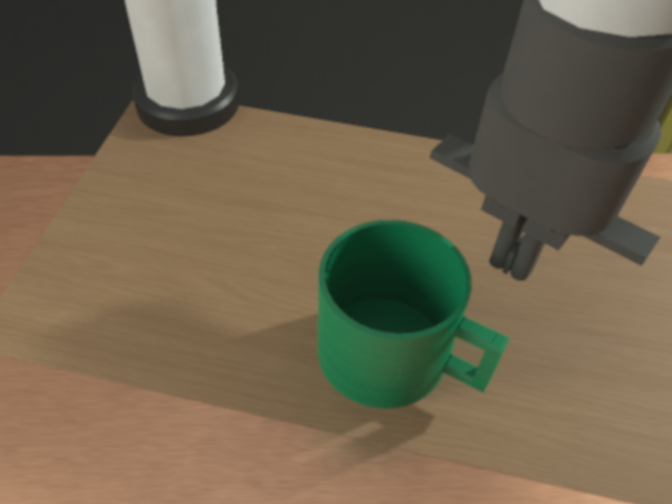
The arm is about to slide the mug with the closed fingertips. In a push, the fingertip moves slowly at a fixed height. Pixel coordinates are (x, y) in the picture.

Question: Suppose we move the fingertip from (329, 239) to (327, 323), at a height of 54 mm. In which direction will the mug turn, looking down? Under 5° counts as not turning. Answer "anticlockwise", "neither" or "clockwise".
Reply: anticlockwise
